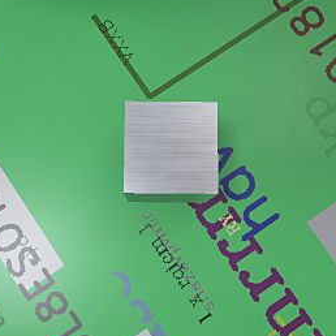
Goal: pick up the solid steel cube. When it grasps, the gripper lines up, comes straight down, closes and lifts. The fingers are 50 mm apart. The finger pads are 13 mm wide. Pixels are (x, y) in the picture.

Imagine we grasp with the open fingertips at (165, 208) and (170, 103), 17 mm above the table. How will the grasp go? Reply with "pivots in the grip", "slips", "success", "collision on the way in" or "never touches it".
success
